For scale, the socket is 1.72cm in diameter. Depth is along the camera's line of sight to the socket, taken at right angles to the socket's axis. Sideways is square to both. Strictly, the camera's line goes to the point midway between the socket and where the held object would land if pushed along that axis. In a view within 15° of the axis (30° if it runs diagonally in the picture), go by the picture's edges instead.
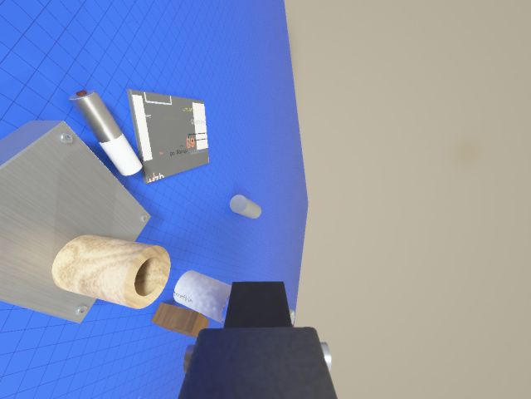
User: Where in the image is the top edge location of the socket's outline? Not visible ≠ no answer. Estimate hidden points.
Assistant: (157, 257)

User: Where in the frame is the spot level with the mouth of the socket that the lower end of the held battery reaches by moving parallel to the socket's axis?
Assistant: (156, 279)

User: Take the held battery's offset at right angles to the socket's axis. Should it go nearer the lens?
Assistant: Yes

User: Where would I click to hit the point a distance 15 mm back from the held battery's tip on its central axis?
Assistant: (212, 297)

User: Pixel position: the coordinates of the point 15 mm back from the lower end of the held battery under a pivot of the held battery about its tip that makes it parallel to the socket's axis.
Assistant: (214, 292)

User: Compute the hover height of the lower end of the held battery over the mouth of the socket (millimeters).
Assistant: 16.0

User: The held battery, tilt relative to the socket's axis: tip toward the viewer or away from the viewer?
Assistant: away

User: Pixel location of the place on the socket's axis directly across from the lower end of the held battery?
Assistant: (180, 282)

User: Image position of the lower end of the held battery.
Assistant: (185, 285)

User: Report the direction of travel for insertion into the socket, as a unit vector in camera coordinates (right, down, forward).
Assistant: [-0.96, -0.09, 0.26]

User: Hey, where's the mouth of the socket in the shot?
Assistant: (150, 276)

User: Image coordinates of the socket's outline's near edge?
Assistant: (136, 273)

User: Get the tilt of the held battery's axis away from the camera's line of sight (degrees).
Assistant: 56

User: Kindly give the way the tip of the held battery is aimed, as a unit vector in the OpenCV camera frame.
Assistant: [-0.91, -0.19, 0.38]

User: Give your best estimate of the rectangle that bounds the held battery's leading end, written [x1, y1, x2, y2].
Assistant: [173, 270, 196, 301]
